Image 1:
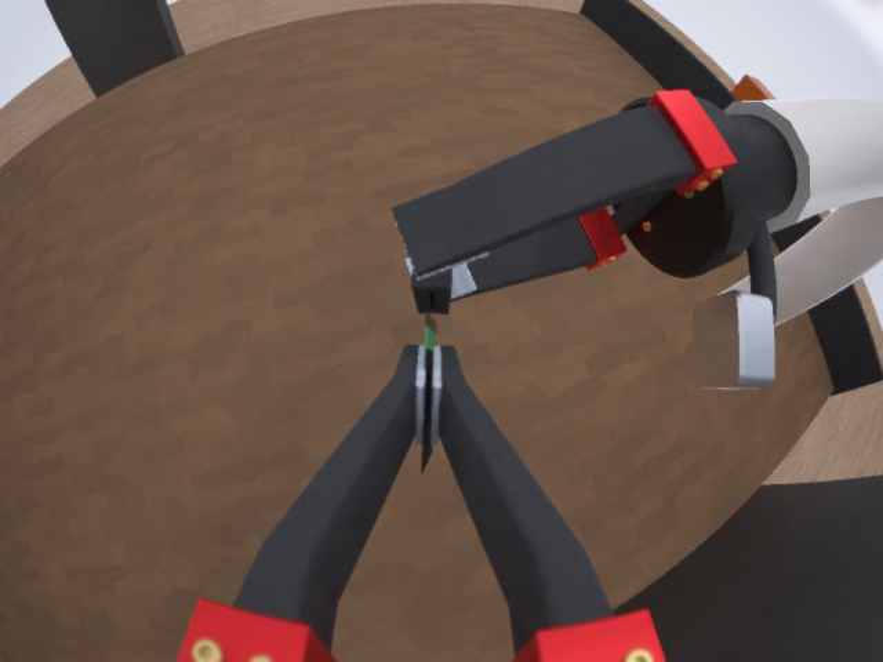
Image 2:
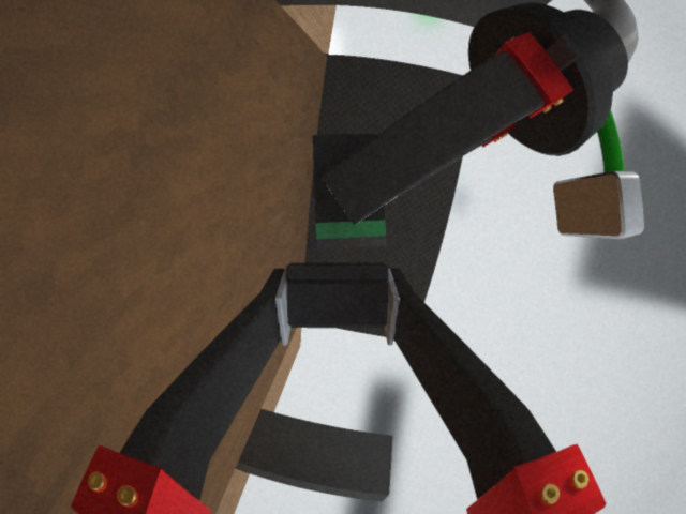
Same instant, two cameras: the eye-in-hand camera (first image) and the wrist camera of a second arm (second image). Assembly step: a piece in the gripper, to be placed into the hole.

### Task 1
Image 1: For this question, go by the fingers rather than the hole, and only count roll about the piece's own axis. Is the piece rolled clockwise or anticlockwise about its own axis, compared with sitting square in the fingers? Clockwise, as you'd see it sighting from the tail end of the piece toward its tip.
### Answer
anticlockwise
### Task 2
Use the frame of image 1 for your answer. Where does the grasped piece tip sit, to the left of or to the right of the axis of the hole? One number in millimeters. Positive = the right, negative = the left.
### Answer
-0.1
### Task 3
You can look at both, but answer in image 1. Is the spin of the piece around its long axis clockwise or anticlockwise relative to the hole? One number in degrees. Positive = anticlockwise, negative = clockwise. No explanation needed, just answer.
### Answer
4.7
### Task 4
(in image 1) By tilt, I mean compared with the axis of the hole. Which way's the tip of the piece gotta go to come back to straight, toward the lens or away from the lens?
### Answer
Away
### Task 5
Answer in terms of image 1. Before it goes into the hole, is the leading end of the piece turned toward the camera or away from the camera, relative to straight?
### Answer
toward
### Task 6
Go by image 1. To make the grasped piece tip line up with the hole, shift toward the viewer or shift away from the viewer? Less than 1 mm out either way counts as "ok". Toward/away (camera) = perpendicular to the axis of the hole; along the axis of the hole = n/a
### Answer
away
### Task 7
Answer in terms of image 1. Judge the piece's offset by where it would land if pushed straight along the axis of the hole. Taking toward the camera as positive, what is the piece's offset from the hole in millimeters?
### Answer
5.7 mm
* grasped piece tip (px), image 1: (431, 318)
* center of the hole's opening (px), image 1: (432, 302)
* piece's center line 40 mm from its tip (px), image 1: (427, 446)
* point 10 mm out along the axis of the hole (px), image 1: (431, 332)
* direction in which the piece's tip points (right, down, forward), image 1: [0.03, -0.99, 0.10]
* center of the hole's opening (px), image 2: (337, 264)
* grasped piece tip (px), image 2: (352, 247)
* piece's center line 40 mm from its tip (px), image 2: (346, 145)
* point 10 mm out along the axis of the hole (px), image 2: (337, 237)
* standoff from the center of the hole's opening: 6.2 mm
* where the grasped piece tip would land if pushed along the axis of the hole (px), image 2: (352, 264)
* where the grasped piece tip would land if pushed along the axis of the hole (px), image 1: (432, 298)
